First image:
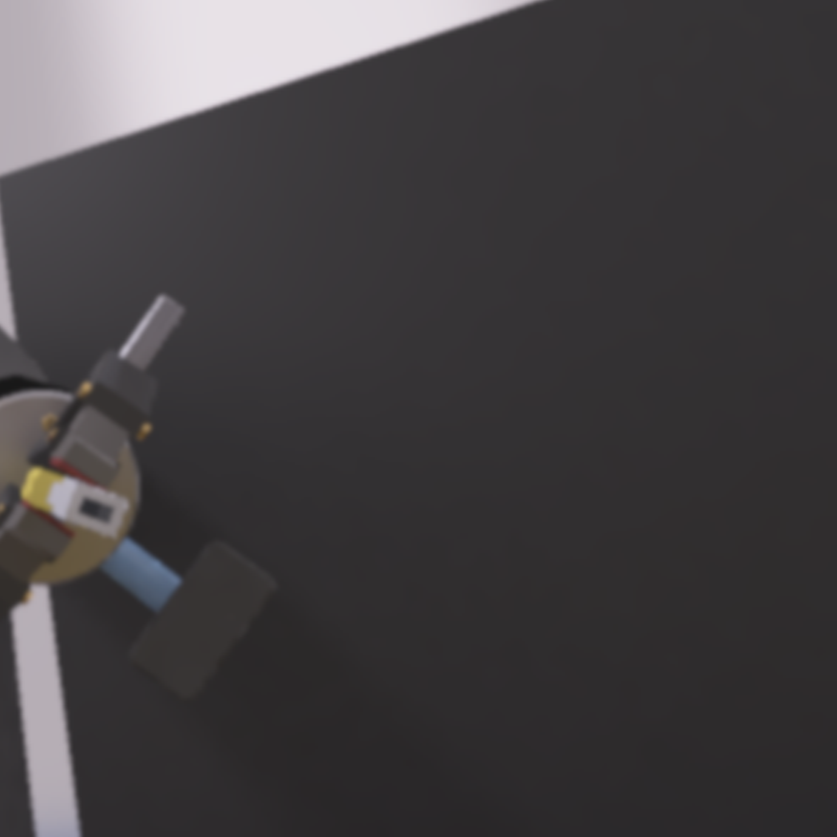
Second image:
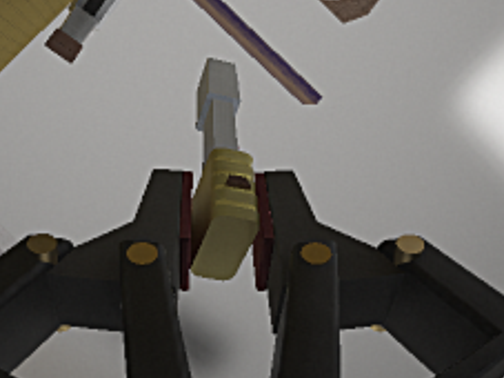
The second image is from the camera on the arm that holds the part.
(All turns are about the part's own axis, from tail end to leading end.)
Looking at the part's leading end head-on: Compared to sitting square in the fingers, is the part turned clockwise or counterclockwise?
Counterclockwise
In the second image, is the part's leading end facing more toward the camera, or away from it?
Away
